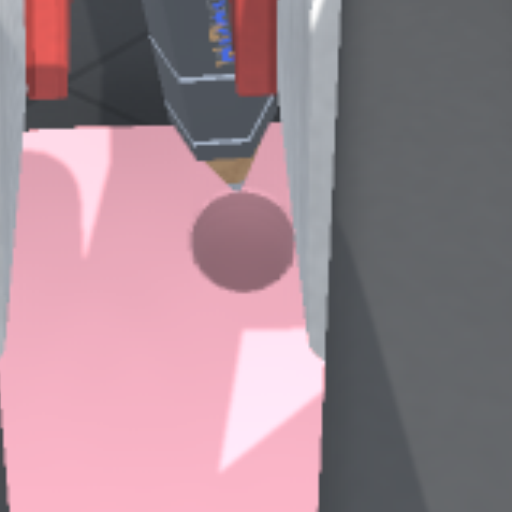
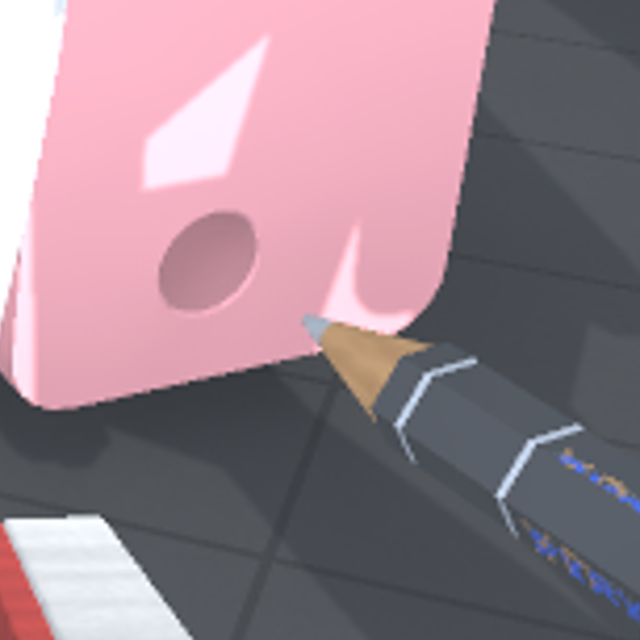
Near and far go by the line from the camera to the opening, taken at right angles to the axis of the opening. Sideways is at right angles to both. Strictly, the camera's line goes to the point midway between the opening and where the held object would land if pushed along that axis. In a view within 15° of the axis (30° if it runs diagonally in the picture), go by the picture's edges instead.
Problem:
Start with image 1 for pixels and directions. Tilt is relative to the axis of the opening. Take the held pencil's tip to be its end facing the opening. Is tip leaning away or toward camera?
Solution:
away
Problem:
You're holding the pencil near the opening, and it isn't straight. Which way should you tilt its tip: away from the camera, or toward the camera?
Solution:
toward
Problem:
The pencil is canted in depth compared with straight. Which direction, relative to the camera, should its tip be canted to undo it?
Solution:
Toward the camera
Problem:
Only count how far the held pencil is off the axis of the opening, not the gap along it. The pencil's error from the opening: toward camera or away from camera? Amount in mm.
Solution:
Toward camera, 1.5 mm.
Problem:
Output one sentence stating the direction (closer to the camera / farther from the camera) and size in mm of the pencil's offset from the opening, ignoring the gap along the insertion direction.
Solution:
The pencil is 1.5 mm closer to the camera.
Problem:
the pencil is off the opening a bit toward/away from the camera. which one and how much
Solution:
toward, 1.5 mm
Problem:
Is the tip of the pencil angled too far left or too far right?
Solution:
Too far right
